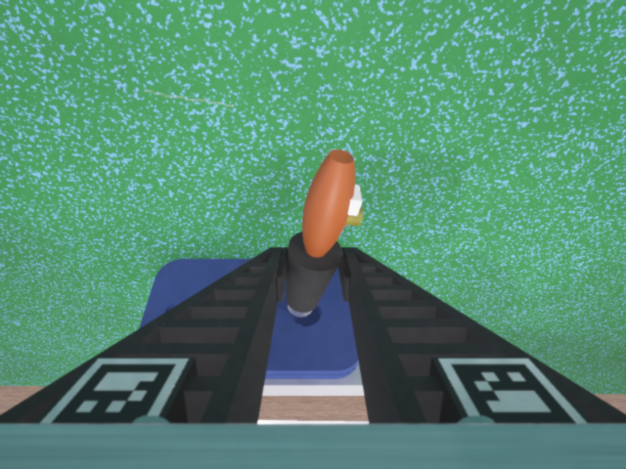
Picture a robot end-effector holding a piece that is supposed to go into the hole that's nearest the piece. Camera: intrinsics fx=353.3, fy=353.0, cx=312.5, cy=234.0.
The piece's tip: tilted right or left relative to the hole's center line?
Left
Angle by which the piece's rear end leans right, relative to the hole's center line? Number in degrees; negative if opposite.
11.0
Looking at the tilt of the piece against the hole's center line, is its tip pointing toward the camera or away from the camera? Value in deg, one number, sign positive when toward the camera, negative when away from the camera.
7.7
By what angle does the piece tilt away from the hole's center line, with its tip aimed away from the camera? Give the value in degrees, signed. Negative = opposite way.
-7.7
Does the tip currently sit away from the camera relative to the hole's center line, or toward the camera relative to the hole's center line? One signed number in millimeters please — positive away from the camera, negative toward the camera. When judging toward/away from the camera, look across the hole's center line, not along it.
0
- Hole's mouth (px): (306, 311)
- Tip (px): (299, 306)
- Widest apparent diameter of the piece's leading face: 24 px
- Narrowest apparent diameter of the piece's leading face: 20 px
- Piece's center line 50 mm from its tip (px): (323, 222)
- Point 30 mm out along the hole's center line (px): (305, 276)
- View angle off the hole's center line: 25.5°
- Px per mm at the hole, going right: 2.3
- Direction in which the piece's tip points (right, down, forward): [-0.18, 0.71, 0.68]
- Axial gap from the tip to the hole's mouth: 4 mm
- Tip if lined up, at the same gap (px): (306, 307)
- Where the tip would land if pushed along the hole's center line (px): (300, 311)
